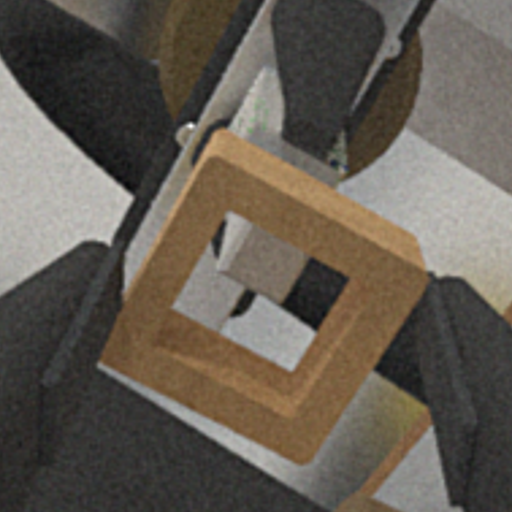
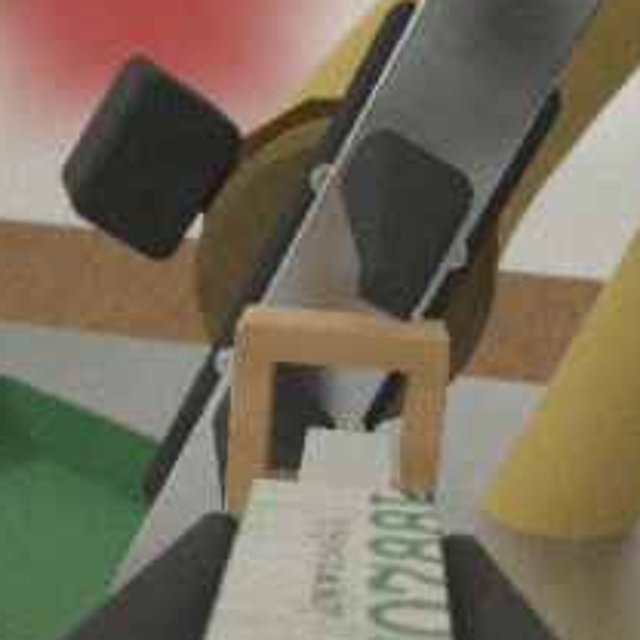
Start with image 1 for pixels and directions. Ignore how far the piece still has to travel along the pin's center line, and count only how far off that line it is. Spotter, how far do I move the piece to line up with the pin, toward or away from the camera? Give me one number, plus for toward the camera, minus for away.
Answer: -1.6 mm

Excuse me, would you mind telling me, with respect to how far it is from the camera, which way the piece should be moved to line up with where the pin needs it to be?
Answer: Farther from the camera

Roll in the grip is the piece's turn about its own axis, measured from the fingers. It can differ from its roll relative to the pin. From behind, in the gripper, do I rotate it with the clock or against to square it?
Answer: against

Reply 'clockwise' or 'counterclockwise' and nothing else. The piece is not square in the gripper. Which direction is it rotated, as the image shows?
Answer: clockwise
